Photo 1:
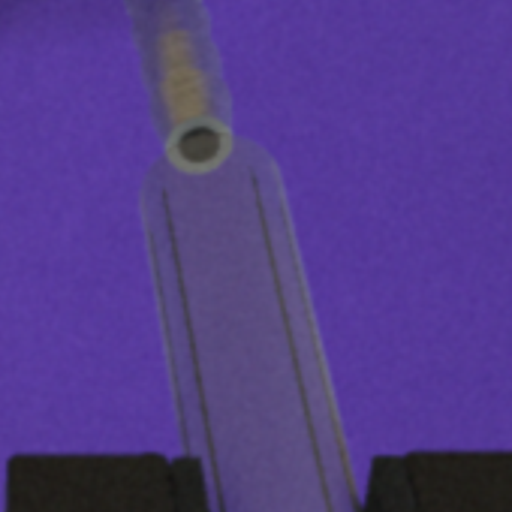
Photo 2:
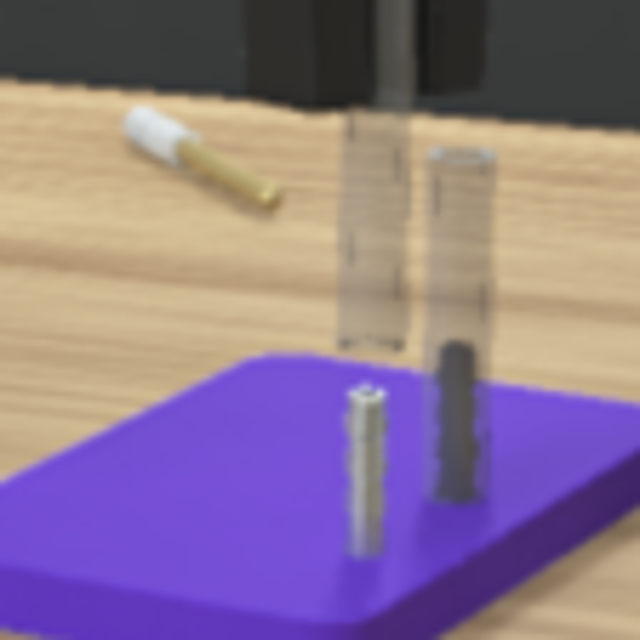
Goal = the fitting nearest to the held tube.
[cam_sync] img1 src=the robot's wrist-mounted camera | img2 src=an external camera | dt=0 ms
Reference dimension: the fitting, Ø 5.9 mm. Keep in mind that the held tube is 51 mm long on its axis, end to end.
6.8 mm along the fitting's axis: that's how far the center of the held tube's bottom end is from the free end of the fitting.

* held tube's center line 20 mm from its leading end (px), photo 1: [245, 365]
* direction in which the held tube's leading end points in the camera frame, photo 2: [0.01, 0.98, 0.20]
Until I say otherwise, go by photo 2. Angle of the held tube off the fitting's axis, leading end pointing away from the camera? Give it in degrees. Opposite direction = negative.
-1.0
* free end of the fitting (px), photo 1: [199, 145]
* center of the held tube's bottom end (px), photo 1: [210, 191]
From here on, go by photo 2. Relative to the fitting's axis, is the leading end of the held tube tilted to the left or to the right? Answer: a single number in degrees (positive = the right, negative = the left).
-0.5
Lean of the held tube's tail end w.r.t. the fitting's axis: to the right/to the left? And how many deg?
0.5 degrees right
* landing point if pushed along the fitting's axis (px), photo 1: [197, 139]
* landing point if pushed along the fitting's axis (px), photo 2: [370, 394]
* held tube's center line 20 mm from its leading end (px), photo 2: [374, 203]
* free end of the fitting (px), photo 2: [367, 393]
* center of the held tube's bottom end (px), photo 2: [371, 346]
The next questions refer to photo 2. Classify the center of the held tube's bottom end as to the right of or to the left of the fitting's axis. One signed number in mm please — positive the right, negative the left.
0.4
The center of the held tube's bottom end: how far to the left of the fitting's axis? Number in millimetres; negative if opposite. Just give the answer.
-0.4
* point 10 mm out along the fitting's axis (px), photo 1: [218, 222]
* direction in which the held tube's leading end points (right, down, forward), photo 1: [0.03, -0.66, 0.75]
